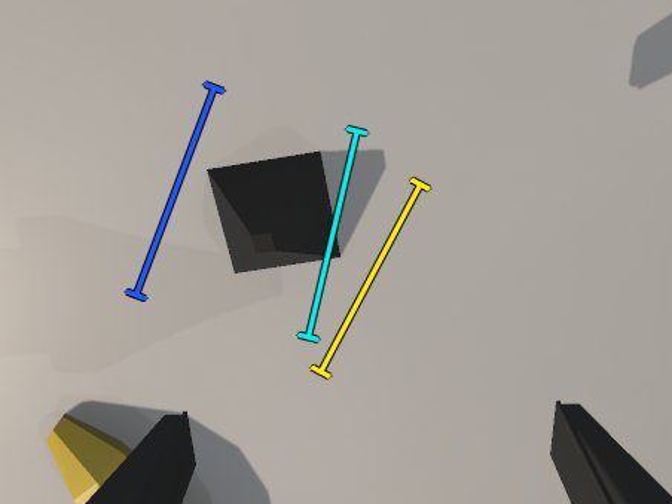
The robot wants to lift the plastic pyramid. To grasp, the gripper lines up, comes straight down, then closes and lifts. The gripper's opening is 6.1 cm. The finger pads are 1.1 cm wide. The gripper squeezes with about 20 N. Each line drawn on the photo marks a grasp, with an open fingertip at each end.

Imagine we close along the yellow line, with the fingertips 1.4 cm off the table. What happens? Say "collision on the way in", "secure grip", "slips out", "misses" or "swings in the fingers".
misses
